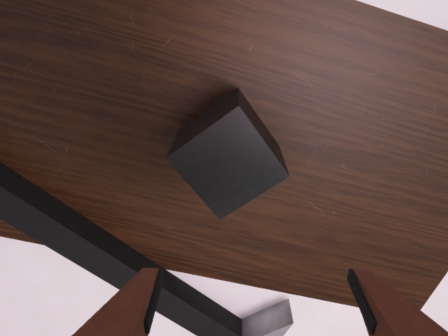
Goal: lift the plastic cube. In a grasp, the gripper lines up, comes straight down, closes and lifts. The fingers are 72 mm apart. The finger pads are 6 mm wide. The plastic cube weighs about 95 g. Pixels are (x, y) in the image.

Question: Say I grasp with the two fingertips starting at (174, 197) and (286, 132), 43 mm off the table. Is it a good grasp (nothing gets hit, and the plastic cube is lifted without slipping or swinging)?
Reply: Yes
